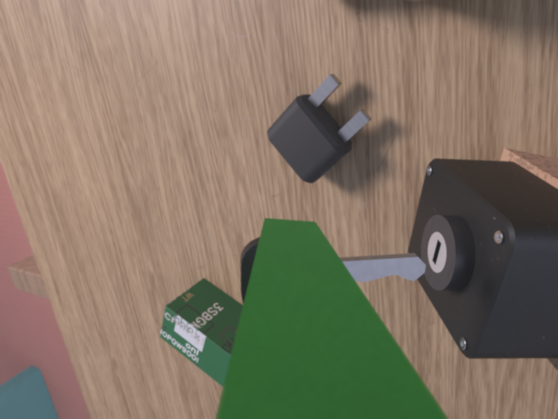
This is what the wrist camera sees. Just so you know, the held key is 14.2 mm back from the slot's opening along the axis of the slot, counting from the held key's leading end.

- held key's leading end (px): (423, 266)
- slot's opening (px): (436, 252)
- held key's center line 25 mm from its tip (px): (344, 271)
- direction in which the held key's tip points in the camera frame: [0.99, -0.04, 0.15]
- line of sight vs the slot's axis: 65 degrees
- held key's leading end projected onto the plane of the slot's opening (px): (467, 267)
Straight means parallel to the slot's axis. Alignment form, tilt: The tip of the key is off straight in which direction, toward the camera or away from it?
The tip is off straight by 3° away from the camera.
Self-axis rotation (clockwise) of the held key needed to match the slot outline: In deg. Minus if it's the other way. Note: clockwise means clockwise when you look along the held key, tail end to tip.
4
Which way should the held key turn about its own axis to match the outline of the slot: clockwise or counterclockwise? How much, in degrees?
4 degrees clockwise
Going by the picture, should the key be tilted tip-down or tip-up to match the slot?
tip-down
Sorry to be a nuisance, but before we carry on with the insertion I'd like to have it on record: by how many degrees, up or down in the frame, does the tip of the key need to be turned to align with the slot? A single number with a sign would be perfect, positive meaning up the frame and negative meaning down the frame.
-4°
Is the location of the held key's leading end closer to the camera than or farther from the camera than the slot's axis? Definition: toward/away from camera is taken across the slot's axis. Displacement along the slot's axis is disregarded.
closer
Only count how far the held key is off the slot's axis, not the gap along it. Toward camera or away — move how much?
20.7 mm away from the camera.
